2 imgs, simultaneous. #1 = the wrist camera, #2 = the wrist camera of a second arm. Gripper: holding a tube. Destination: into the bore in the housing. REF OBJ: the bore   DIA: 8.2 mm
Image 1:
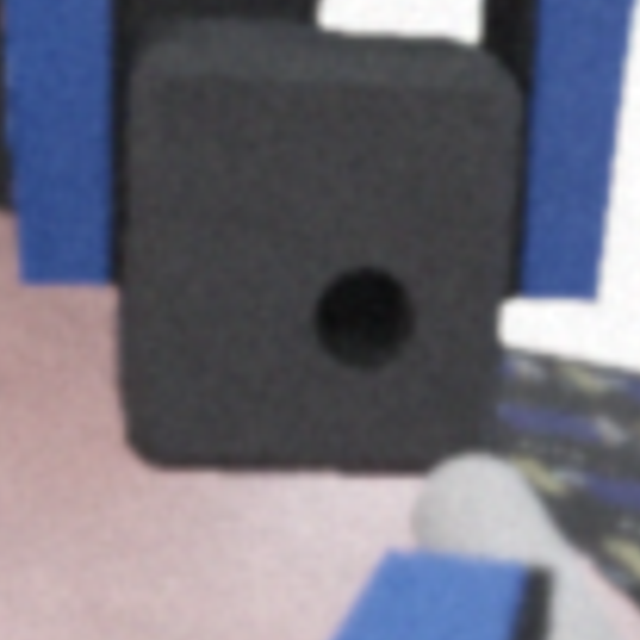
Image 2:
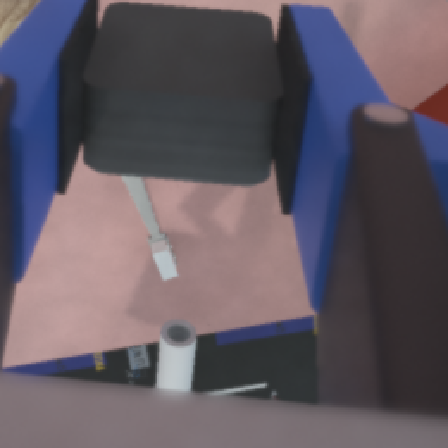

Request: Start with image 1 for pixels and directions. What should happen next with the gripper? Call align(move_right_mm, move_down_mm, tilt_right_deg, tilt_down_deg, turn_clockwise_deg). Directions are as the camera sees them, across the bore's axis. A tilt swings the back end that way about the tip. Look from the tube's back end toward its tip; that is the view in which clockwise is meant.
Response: align(0.0, 0.0, 0, 0, 0)
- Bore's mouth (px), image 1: [365, 319]
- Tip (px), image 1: [473, 518]
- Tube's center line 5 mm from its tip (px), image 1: [486, 543]
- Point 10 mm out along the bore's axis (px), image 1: [381, 350]
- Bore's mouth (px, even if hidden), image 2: [198, 123]
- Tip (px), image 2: [178, 333]
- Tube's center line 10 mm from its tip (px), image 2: [175, 364]
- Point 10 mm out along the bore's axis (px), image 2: [194, 168]
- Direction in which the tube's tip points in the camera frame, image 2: [0.04, -0.87, -0.49]
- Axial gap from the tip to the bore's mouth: 53.2 mm
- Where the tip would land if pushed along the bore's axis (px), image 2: [199, 123]
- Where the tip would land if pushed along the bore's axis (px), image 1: [365, 319]
